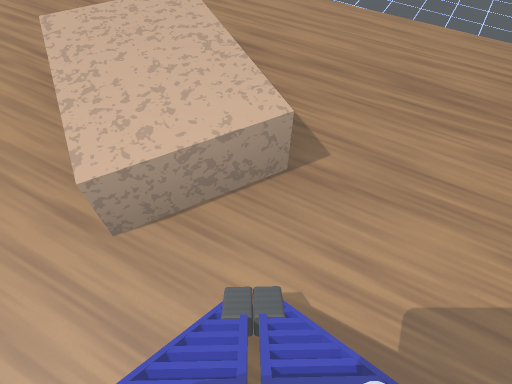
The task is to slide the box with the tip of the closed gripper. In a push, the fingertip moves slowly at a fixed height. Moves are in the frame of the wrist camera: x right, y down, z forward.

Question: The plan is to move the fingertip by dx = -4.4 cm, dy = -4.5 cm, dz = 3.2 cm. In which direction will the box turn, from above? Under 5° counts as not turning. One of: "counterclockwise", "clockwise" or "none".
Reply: clockwise
